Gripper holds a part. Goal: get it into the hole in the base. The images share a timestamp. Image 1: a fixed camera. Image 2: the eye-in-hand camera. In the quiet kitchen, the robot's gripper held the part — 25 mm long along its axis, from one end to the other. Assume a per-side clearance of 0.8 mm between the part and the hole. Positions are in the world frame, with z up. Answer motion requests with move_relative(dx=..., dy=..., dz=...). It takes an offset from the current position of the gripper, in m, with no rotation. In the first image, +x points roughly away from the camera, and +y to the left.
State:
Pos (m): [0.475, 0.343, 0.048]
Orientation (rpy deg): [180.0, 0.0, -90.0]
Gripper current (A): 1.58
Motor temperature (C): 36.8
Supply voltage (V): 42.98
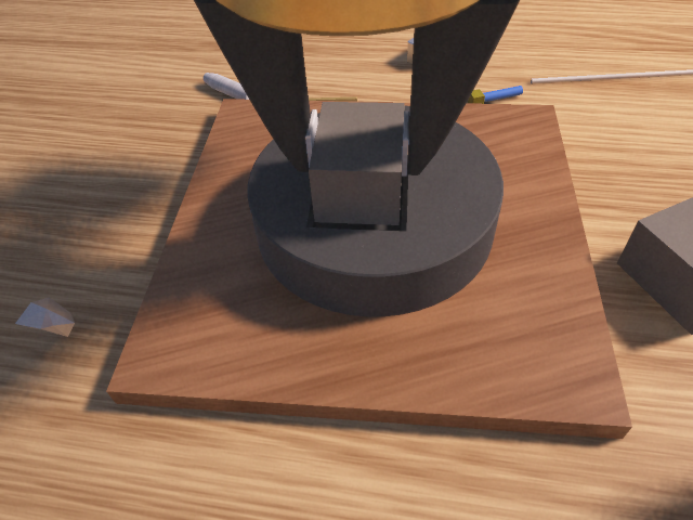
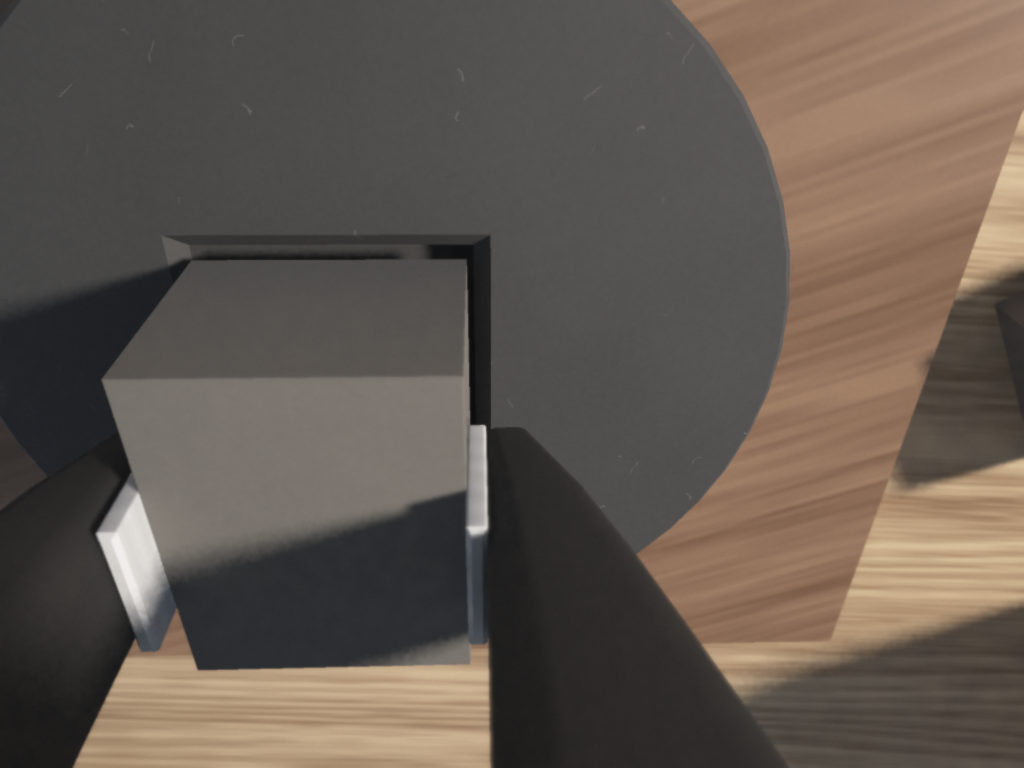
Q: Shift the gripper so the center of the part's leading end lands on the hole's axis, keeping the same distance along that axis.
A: move_relative(dx=0.000, dy=0.000, dz=0.000)

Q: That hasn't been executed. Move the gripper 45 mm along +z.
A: move_relative(dx=0.000, dy=0.000, dz=0.045)
